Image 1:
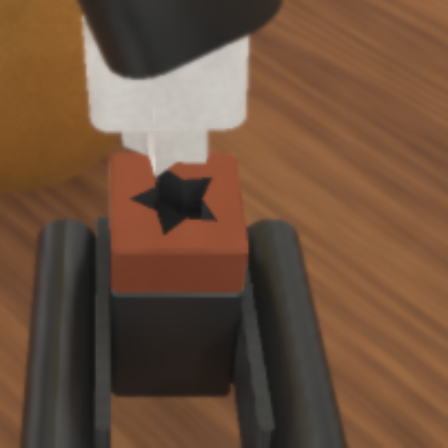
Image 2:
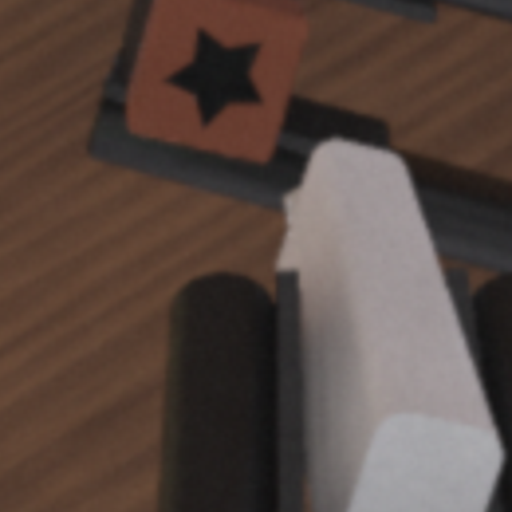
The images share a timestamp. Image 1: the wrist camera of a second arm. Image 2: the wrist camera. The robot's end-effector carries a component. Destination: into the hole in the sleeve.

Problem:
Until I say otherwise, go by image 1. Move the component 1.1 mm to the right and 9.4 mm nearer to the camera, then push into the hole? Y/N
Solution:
No. That move goes the wrong way. Tilt the component's tail end 3 degrees to the right, pivoting on its tip. Shift the component 1.1 mm to the right and 9.4 mm further from the camera. Then guide it straight in.
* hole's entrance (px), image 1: (176, 198)
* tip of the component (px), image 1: (168, 145)
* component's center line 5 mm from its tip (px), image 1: (167, 106)
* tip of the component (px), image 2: (333, 193)
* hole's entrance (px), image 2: (218, 76)
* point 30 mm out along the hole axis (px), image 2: (245, 200)
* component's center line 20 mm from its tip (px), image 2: (361, 308)
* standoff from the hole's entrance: 18.2 mm
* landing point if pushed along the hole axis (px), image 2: (308, 119)
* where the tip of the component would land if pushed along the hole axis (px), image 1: (162, 269)

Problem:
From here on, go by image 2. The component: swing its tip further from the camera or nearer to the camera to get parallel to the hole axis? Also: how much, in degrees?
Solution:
2 degrees further

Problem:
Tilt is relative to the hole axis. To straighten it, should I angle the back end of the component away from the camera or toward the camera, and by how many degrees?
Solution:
Toward the camera, 2 degrees

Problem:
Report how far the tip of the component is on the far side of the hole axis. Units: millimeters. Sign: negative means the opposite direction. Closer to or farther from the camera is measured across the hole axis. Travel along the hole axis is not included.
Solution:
6.5

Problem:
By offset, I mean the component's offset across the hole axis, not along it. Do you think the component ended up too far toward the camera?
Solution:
No
